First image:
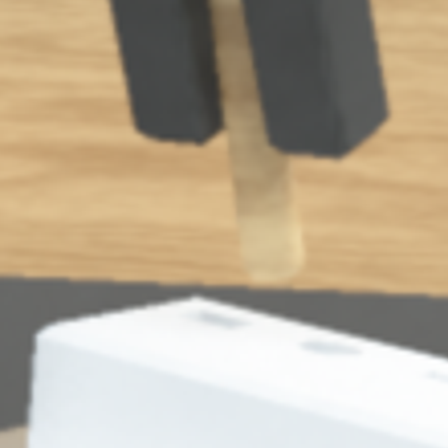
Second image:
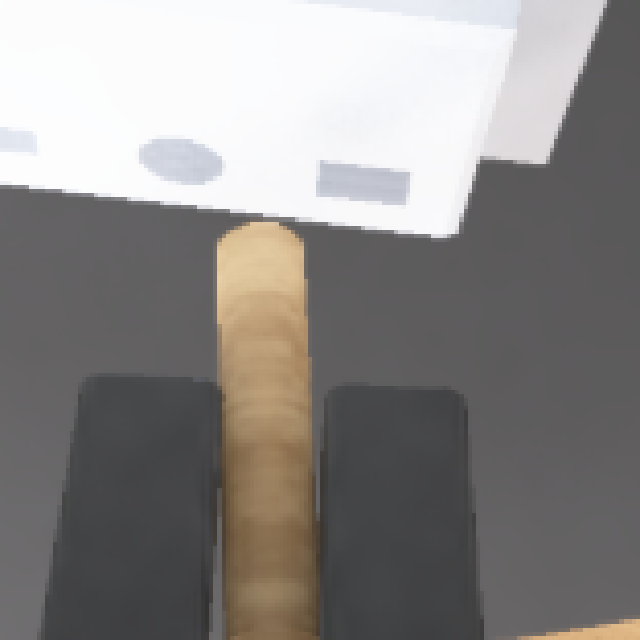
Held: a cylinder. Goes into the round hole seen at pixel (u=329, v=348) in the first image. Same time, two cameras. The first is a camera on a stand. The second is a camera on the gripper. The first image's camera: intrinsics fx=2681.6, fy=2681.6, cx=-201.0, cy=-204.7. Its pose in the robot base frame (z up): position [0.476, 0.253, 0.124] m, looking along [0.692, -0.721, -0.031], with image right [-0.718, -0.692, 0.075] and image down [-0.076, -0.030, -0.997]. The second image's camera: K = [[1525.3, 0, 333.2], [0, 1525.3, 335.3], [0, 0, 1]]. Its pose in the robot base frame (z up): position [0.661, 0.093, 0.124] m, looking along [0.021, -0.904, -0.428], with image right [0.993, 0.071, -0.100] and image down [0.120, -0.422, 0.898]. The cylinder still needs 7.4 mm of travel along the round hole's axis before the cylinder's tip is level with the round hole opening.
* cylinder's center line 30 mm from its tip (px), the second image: (270, 552)
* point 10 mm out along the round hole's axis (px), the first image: (336, 266)
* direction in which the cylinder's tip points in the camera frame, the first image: [0.13, 0.99, 0.04]
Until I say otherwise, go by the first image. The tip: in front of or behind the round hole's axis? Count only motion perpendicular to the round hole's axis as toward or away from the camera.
behind
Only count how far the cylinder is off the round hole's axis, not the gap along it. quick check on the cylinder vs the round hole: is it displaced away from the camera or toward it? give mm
away from the camera, 4 mm
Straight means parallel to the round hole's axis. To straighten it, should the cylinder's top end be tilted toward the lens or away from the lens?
Away from the lens, 3 degrees.
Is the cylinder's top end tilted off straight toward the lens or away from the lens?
Toward the lens, 3 degrees.
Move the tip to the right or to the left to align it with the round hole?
right
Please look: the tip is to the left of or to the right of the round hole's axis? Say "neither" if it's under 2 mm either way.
left
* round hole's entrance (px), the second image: (180, 161)
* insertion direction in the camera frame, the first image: [-0.08, 1.00, 0.03]
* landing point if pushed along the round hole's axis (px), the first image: (269, 335)
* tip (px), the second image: (259, 239)
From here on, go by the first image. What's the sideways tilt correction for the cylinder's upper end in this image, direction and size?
Right, 11°
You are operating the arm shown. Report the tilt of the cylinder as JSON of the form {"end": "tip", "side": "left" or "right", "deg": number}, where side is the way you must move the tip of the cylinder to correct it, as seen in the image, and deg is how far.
{"end": "tip", "side": "left", "deg": 11}
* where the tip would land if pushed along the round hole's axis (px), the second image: (269, 167)
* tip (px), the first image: (274, 275)
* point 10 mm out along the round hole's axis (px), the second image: (164, 259)
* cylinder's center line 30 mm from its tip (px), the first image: (244, 32)
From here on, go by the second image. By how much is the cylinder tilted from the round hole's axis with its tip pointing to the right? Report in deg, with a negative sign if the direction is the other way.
-8
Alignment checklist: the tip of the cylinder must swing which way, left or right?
right
